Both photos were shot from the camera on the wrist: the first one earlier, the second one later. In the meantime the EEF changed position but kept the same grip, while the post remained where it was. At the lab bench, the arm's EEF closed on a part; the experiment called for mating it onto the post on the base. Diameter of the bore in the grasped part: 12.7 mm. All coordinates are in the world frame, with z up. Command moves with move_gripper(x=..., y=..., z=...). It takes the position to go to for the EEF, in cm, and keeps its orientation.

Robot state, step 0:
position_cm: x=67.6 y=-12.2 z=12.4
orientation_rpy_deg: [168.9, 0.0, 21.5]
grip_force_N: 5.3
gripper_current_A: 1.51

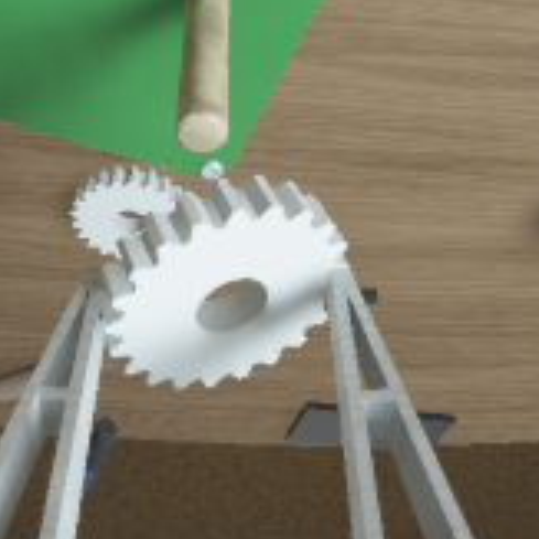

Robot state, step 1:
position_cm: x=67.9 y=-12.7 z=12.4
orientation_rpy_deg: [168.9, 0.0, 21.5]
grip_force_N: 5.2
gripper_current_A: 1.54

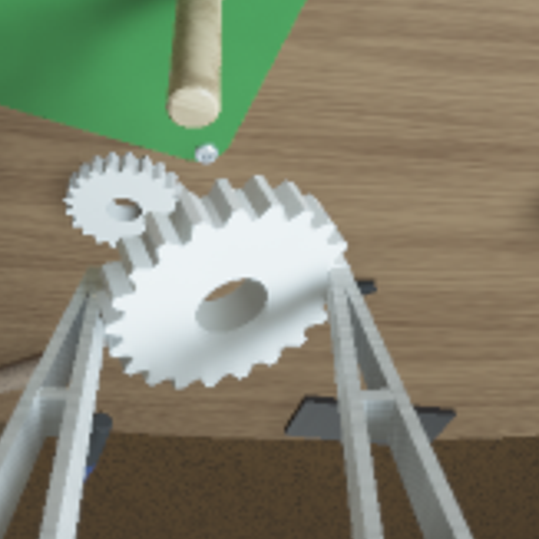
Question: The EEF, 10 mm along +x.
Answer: move_gripper(x=68.9, y=-12.7, z=12.4)

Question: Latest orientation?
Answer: [168.9, 0.0, 21.5]

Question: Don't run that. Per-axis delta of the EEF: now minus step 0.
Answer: x=0.3 y=-0.5 z=0.0
